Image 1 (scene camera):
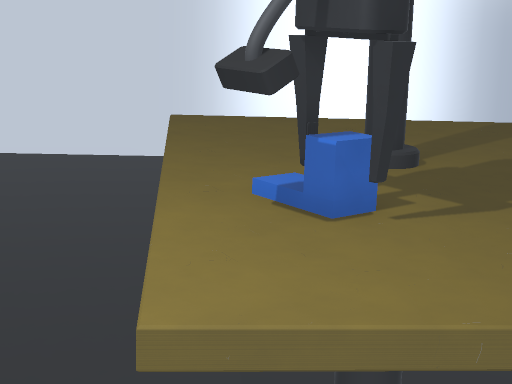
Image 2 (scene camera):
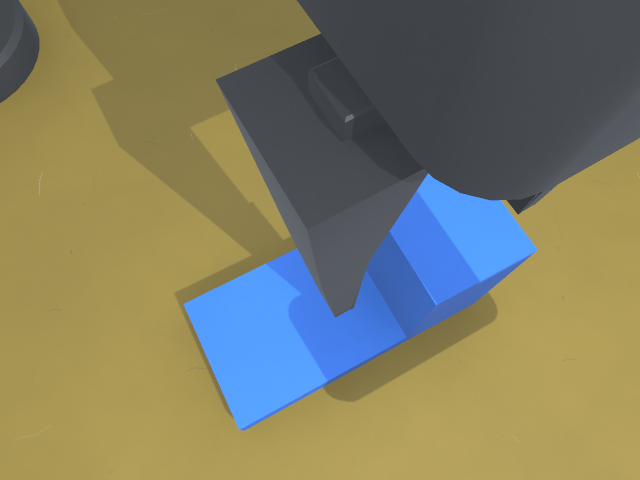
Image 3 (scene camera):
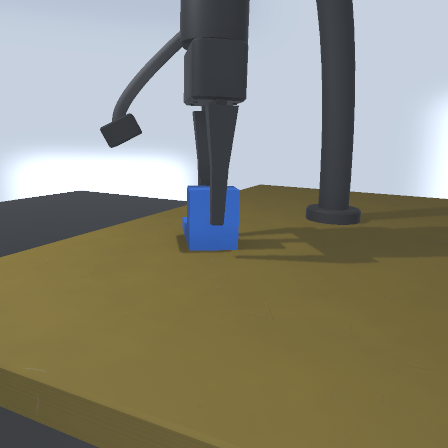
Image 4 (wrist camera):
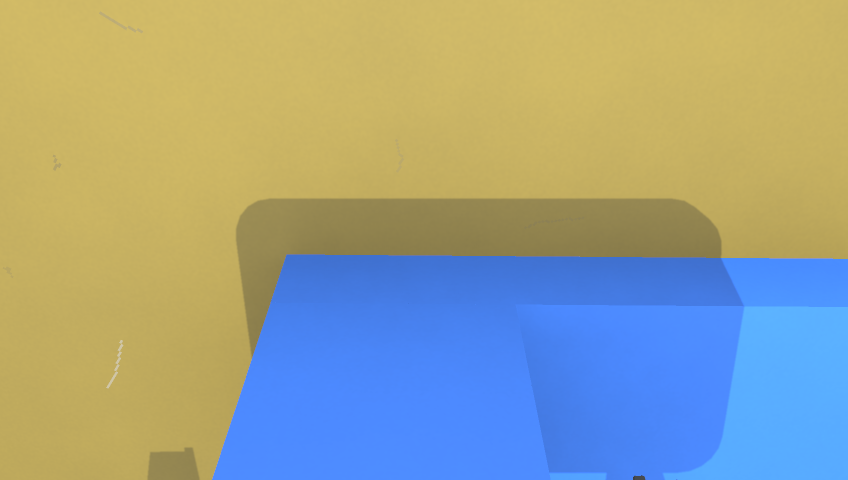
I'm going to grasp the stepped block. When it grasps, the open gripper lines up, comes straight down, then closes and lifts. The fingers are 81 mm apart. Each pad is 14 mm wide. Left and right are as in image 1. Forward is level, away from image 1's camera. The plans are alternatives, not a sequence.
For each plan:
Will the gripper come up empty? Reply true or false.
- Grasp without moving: false
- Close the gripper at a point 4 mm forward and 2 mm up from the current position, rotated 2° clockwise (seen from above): false
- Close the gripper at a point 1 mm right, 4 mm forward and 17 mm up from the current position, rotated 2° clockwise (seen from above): false
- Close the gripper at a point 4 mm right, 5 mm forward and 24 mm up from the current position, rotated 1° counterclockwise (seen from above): false
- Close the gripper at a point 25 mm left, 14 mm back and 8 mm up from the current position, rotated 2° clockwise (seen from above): false
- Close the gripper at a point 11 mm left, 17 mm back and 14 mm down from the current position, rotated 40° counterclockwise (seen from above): true
